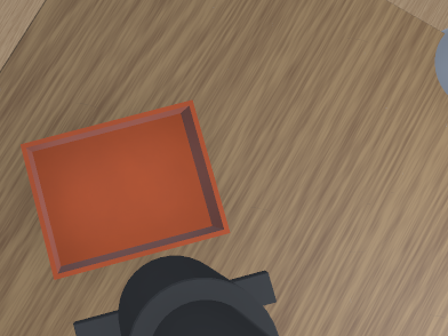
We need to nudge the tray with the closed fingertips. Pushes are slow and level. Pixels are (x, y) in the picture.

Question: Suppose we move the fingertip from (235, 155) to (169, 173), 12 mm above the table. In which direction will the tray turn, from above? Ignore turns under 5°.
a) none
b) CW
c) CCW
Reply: a
